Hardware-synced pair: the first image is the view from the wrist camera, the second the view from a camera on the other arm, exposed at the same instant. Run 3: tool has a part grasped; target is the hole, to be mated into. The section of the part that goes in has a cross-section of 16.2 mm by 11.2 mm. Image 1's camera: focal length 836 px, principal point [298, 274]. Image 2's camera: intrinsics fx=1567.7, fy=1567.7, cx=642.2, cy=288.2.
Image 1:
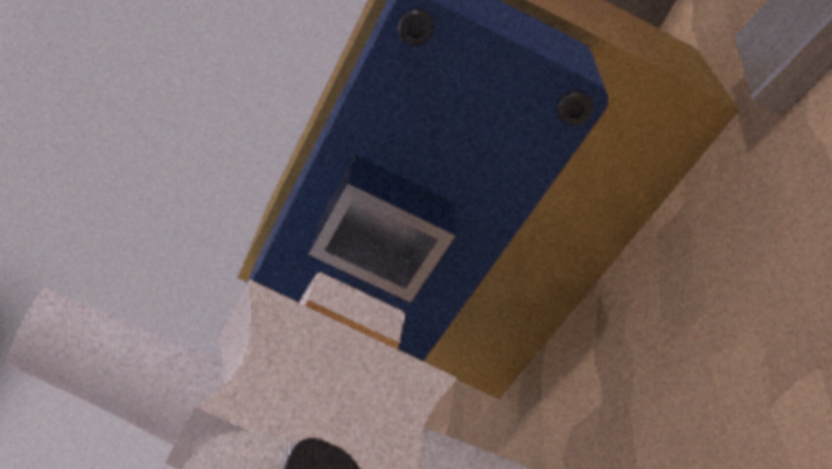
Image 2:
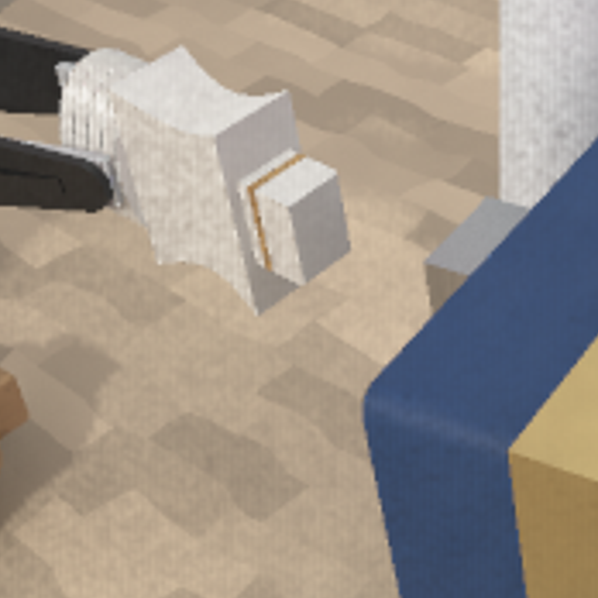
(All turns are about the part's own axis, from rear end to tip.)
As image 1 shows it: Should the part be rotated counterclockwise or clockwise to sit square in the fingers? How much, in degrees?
0 degrees
